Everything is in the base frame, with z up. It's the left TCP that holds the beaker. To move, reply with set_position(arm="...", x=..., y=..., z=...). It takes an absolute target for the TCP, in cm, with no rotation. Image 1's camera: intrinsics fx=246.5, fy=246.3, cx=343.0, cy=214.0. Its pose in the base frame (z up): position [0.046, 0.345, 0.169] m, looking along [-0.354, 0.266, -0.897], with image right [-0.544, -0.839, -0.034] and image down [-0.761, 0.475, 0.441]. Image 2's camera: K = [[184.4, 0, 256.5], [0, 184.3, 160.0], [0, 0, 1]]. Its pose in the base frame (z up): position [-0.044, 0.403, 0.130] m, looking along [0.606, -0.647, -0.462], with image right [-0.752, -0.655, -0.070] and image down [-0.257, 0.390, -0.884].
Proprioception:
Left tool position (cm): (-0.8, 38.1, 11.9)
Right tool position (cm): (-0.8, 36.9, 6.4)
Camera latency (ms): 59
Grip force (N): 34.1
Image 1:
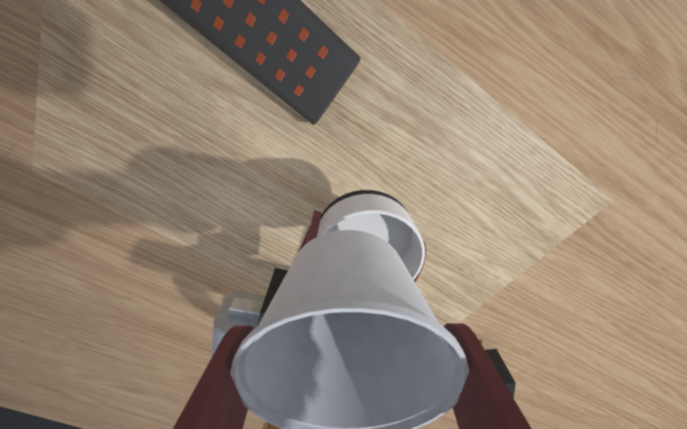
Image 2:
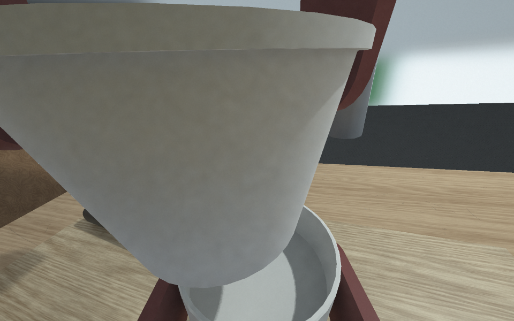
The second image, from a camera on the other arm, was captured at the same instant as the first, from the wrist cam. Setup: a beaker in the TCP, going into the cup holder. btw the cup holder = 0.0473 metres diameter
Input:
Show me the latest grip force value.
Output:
34.1 N

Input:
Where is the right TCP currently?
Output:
(-0.8, 36.9, 6.4)

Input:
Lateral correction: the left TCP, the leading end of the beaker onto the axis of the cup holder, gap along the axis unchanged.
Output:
set_position(arm="left", x=-1.6, y=37.4, z=11.8)
